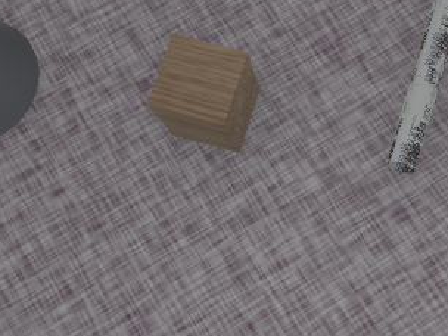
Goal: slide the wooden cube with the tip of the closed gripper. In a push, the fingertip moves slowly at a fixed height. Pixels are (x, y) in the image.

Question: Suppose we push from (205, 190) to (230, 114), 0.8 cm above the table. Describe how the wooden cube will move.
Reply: It slides, and turns counterclockwise by about 30° (seen from above).
